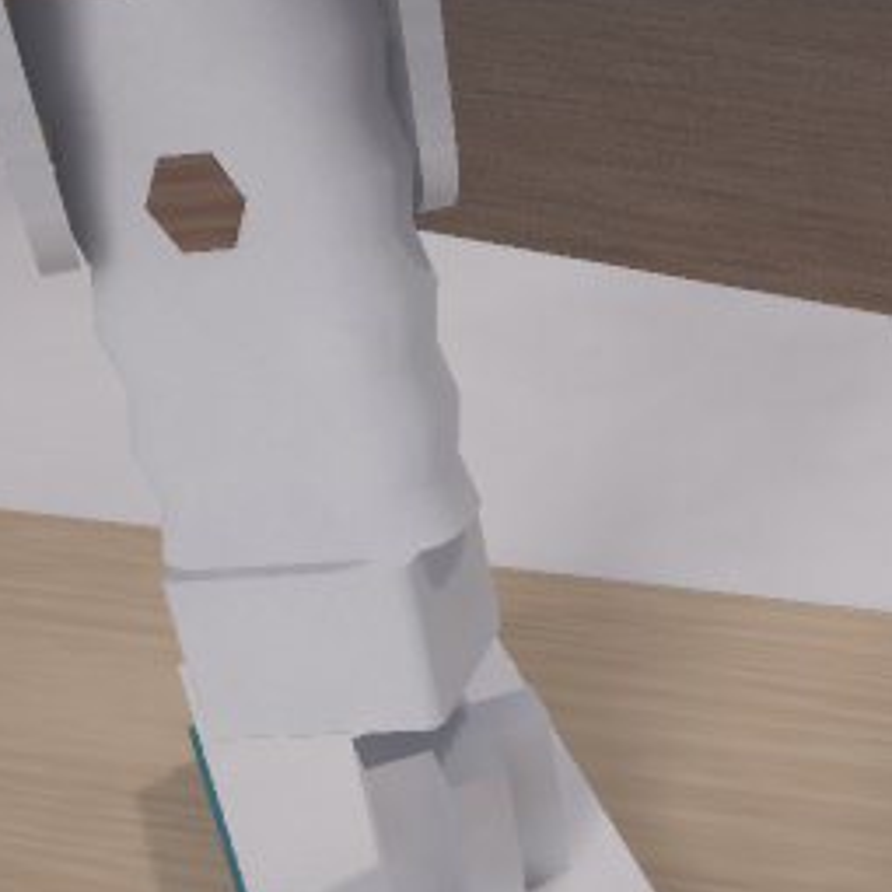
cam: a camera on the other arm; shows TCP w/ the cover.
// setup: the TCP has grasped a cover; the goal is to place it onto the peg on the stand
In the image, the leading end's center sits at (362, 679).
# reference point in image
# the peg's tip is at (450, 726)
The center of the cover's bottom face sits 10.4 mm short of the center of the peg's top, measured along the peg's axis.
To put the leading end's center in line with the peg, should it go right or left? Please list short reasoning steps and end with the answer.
Leading end at (362, 679), peg at (450, 726)
Gap along the axis ≈ 10.4 mm
Pushed straight on, it lands at (377, 749)
Its miss has a component of 76.0 px left
Scale that way ≈ 8.55 px/mm
Offset = 76.0 / 8.55 = 8.9 mm
Answer: Right
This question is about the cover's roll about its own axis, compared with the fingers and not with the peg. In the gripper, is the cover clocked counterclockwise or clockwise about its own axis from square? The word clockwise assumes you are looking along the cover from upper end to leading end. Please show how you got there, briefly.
Across its leading end, its midline runs from (251, 684) to (475, 673)
Square in the fingers, that would run from (242, 712) to (475, 647)
So it's rolled about 31° clockwise
Answer: Clockwise
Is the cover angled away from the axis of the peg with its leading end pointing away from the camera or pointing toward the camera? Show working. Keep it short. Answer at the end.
If it were straight, the cover would be seen about 56° from end-on
It's seen about 66° from end-on
Its upper end leans 66 - 56 = 10° away from the camera, so its leading end points toward the camera
Answer: Toward
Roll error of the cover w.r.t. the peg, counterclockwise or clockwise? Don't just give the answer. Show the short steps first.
Across its leading end, its midline runs from (251, 684) to (475, 673)
Matched to the peg, that would run from (242, 712) to (475, 647)
So it's rolled about 31° clockwise
Answer: Clockwise
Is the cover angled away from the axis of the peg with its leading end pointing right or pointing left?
Right
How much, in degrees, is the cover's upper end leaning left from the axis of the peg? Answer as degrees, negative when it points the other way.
2
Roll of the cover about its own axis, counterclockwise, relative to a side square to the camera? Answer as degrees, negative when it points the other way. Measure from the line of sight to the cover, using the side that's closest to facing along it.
-25
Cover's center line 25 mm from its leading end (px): (311, 472)
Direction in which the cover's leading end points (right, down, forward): [0.10, 0.89, 0.45]
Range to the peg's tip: 18.8 cm
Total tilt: 11 degrees
